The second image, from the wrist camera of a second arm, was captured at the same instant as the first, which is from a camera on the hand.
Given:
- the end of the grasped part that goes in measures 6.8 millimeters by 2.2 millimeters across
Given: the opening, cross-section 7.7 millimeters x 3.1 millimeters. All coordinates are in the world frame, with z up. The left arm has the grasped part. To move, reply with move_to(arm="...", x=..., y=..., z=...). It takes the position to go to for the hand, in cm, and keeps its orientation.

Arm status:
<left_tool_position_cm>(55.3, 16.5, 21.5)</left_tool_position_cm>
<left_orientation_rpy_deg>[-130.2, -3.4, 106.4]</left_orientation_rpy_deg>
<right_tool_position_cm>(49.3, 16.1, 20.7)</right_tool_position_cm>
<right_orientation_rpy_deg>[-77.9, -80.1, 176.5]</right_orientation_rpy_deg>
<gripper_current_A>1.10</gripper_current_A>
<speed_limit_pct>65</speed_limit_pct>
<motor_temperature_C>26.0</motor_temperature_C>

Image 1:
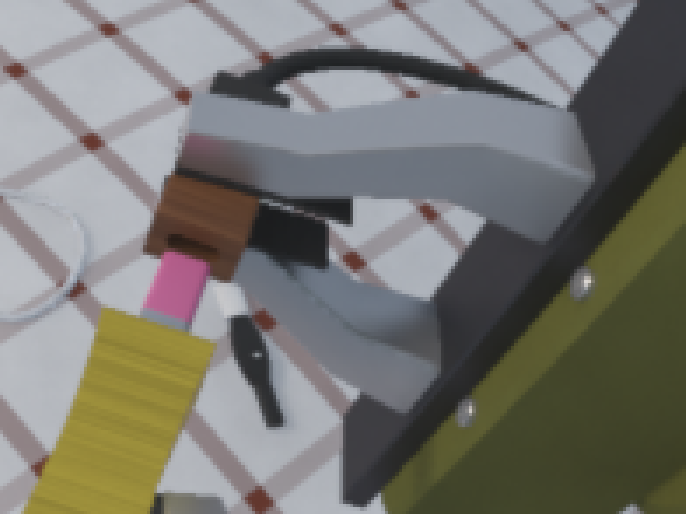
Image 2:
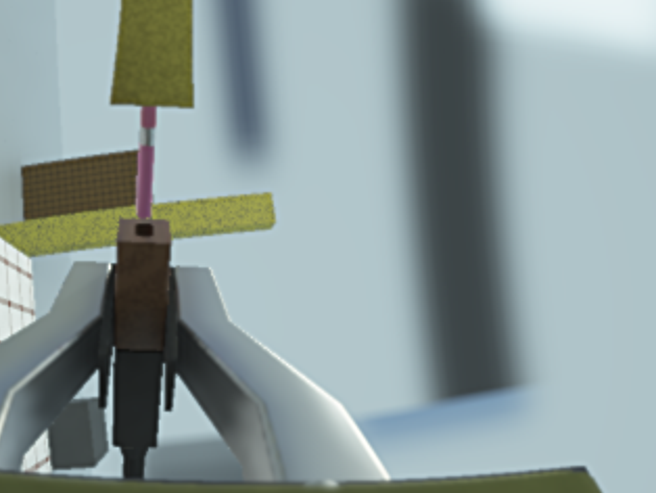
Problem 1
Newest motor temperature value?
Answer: 26.0 C

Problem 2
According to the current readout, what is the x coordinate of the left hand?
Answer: 55.3 cm
